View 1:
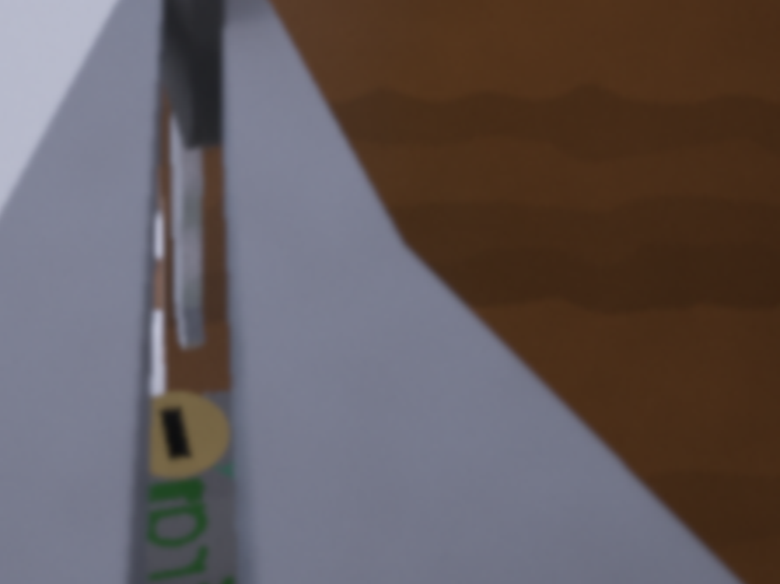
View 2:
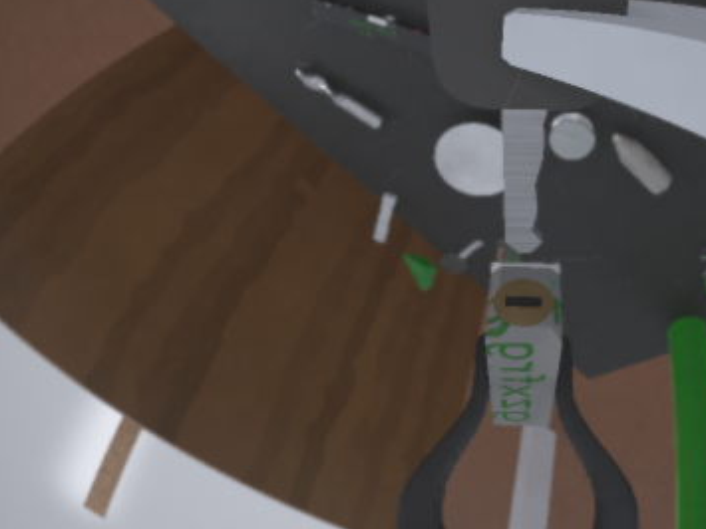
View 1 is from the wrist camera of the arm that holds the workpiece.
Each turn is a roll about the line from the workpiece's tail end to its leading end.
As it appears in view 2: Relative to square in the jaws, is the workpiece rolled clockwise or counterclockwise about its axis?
counterclockwise
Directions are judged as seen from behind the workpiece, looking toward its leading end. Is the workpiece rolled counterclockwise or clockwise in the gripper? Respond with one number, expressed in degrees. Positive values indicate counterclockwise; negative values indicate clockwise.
10
